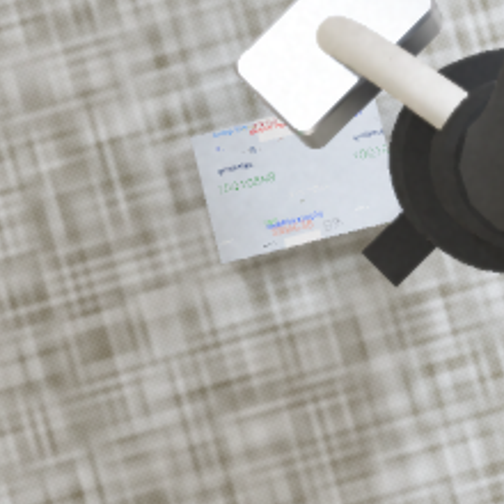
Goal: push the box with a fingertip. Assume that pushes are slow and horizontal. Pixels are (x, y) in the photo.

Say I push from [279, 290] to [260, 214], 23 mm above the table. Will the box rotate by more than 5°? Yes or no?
Yes
